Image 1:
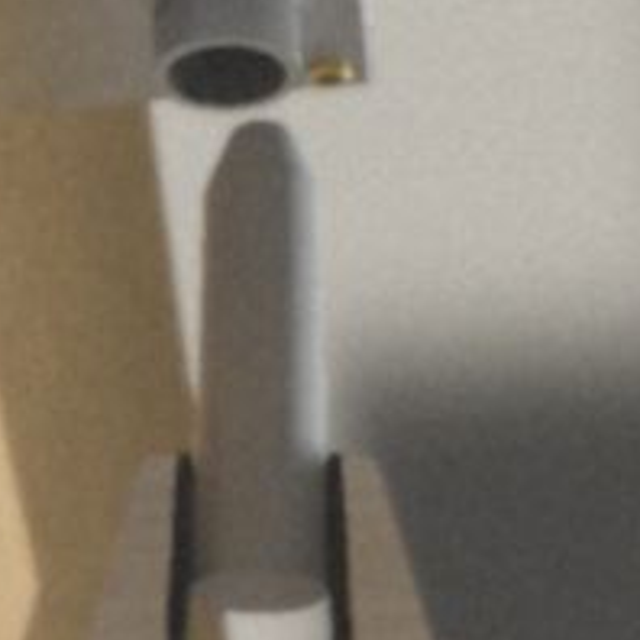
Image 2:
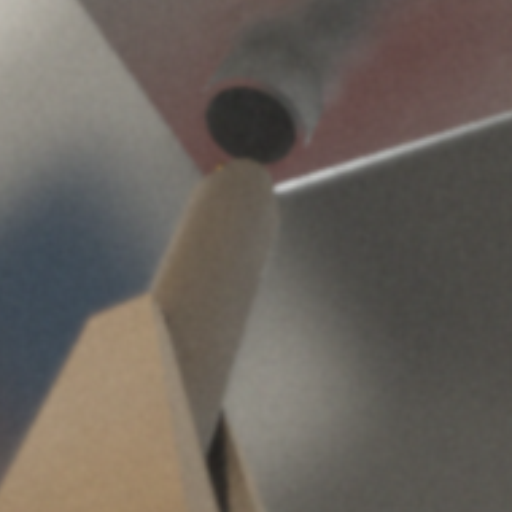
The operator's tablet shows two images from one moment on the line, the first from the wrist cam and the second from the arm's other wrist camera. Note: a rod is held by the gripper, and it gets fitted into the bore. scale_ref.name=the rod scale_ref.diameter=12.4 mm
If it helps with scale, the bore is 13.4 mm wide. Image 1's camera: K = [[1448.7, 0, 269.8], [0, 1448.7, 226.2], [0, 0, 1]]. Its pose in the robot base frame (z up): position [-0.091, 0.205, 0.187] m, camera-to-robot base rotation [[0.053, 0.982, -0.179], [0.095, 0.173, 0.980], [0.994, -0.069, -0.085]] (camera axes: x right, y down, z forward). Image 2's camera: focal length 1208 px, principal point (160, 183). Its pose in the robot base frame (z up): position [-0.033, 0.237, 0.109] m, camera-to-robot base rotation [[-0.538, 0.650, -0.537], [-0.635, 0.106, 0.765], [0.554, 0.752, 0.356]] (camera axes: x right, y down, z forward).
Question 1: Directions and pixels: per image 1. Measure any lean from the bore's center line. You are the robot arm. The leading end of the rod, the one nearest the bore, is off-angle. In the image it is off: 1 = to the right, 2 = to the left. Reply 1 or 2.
1
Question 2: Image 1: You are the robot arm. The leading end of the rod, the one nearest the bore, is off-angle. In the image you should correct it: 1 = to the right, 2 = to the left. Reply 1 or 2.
2
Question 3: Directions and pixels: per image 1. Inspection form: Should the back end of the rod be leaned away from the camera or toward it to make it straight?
The back end should be leaned 8° away from the camera.
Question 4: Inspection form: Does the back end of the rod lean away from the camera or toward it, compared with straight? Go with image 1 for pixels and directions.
The back end leans 8° toward the camera.
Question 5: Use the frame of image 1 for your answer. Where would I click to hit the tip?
(262, 138)
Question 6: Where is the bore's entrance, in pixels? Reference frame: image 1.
(226, 76)
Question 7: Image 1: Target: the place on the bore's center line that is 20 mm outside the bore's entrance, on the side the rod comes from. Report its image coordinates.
(229, 243)
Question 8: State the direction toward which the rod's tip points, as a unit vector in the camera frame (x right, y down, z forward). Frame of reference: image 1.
[0.00, -0.84, 0.54]
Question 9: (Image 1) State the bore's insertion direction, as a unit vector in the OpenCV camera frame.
[-0.03, -0.91, 0.41]
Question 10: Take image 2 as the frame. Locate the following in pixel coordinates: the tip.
(246, 181)
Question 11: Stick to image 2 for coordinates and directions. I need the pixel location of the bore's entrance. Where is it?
(250, 126)
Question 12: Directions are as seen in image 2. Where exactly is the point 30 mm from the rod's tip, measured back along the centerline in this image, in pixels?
(192, 322)
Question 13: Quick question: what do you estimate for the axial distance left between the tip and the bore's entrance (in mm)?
8.0 mm
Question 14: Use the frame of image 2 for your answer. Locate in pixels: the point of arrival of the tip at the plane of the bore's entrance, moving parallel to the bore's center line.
(264, 146)
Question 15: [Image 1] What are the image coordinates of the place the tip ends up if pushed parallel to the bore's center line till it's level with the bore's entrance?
(260, 74)
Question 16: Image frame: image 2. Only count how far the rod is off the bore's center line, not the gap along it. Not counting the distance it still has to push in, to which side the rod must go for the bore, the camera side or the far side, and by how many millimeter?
To the camera side, 2.1 mm.
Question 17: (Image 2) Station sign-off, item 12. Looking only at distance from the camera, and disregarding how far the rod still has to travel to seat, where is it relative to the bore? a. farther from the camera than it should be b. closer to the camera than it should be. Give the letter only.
a
